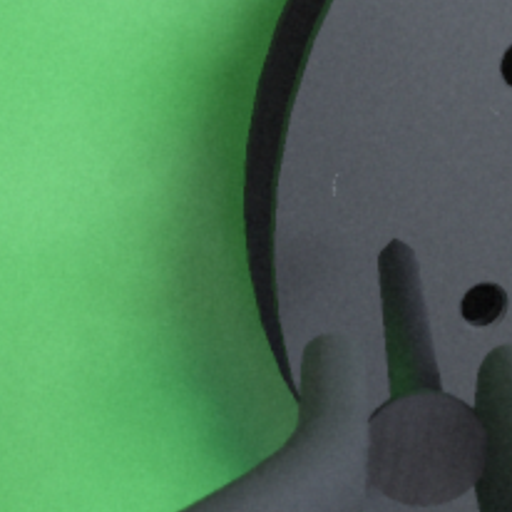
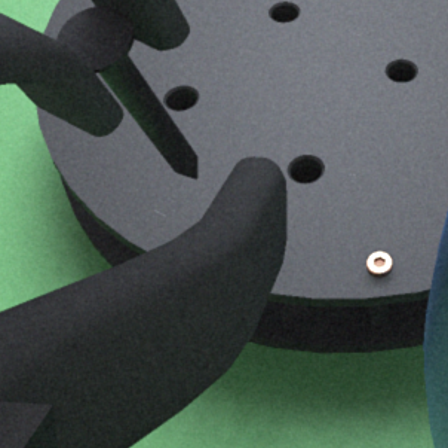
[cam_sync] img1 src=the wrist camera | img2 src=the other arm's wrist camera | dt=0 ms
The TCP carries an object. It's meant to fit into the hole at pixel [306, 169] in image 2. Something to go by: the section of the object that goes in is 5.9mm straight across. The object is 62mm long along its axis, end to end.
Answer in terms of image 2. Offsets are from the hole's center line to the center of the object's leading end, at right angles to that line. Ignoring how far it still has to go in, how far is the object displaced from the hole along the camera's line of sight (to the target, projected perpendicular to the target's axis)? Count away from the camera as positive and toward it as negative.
-4 mm
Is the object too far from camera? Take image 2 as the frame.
No
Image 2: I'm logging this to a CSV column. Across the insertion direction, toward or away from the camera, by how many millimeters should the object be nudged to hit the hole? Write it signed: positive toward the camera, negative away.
-4
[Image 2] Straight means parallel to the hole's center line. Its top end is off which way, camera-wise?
Toward the camera.
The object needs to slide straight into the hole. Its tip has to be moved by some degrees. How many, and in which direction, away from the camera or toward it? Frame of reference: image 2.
13 degrees, toward the camera.
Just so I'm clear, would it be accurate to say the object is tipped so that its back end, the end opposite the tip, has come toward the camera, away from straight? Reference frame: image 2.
Yes
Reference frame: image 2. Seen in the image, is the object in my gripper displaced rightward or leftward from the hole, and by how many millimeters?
Leftward, 25 mm
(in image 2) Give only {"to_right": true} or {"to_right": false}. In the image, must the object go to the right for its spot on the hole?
{"to_right": true}
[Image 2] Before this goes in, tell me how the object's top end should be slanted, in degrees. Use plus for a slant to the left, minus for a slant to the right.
-9°
